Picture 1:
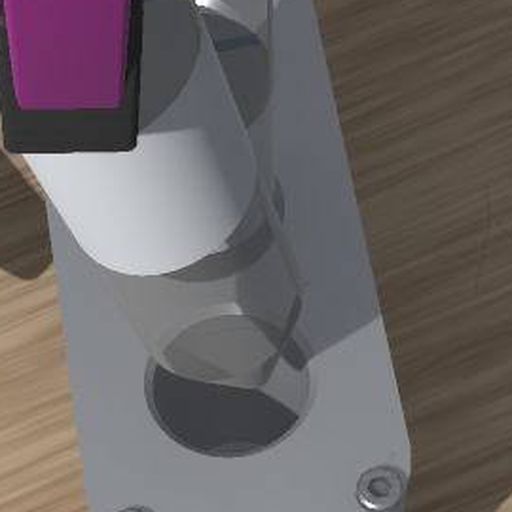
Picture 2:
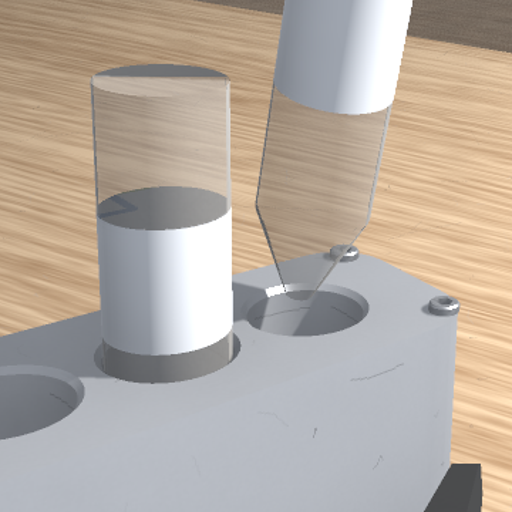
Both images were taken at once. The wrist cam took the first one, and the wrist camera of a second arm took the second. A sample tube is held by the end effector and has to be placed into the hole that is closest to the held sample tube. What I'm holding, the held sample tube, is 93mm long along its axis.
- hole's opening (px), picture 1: (230, 378)
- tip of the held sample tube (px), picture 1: (253, 371)
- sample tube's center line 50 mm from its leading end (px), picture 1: (150, 167)
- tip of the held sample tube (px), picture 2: (299, 292)
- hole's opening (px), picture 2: (305, 308)
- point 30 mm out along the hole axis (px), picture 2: (307, 166)
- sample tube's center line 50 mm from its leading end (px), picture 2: (337, 69)
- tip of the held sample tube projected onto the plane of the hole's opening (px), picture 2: (299, 302)
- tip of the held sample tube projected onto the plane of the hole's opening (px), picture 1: (253, 378)
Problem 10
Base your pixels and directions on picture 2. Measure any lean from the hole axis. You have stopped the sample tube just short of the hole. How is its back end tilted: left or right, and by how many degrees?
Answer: Right, 7°
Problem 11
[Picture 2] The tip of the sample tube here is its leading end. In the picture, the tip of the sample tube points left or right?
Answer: left
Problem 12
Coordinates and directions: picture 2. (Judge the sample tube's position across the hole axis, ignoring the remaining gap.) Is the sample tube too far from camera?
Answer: Yes
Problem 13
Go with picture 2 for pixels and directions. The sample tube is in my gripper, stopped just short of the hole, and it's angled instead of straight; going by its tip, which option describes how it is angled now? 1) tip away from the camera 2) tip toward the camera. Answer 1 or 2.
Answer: 1
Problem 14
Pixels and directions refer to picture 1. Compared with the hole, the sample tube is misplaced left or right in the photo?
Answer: Right
